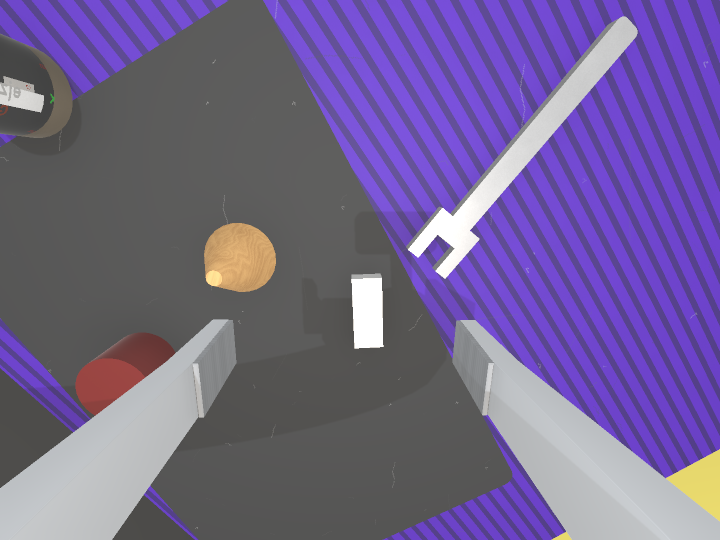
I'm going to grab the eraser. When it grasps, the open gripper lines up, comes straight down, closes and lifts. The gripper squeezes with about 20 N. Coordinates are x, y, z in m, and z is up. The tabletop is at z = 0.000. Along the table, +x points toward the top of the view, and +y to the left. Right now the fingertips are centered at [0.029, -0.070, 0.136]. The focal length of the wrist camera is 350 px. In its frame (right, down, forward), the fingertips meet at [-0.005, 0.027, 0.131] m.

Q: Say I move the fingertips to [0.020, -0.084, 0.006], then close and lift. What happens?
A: It's held firmly, and lifts cleanly.
